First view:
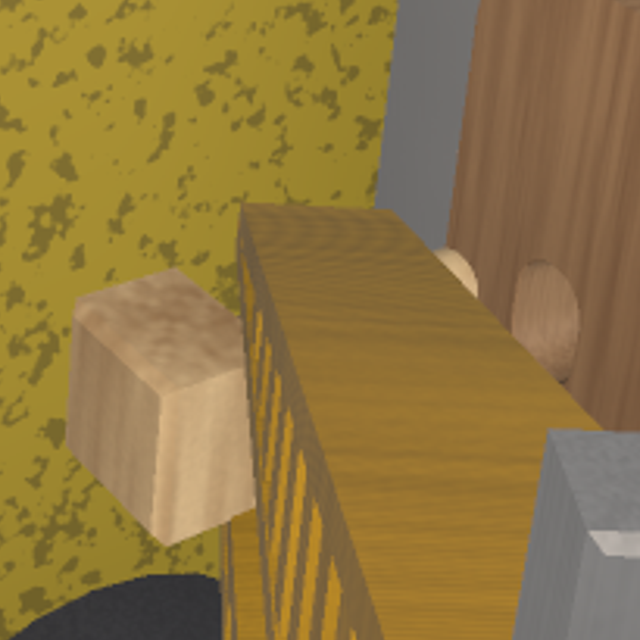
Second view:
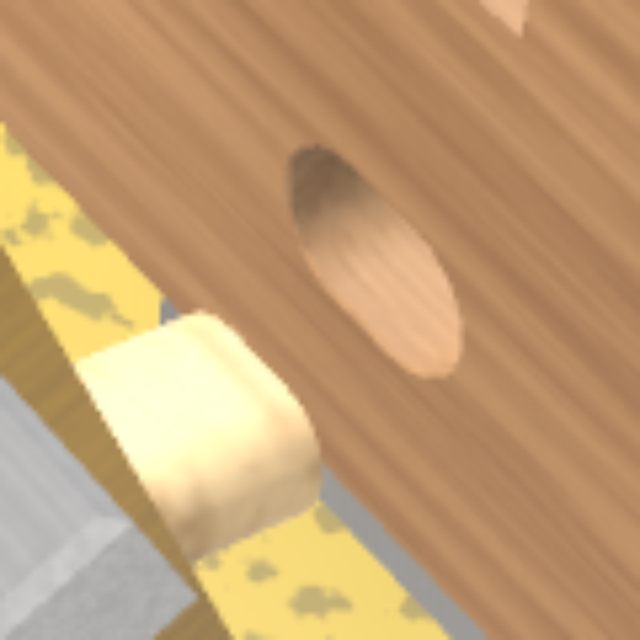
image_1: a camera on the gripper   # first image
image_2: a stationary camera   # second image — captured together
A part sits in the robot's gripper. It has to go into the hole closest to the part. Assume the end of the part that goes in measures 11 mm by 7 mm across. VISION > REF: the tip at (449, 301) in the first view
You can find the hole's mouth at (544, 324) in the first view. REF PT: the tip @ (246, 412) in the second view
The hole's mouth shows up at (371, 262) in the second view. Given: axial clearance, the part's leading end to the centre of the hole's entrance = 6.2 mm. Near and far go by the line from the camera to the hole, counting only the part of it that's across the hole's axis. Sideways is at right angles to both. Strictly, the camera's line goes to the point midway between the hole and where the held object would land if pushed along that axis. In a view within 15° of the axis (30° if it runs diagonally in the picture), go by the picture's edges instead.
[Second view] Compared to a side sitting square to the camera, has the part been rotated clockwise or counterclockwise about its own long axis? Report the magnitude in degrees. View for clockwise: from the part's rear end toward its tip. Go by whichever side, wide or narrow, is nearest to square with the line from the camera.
Counterclockwise, 33.6°

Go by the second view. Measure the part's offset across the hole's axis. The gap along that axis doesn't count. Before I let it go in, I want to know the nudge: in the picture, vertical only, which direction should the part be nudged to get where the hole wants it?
Up

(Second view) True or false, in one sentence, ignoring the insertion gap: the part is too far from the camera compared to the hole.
True, it is too far from the camera.

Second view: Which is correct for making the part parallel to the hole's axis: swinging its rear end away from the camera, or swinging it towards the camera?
Away

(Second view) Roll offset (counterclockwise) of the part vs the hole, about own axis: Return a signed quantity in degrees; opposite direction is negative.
0.0
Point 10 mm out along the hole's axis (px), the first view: (461, 347)
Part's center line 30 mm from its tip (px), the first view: (201, 390)
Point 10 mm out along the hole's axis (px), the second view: (193, 353)
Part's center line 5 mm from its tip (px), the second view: (159, 450)
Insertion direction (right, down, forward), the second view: [0.84, -0.41, 0.35]
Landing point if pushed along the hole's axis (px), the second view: (354, 356)
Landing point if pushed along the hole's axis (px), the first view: (499, 288)

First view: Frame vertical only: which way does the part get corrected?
Toward the bottom
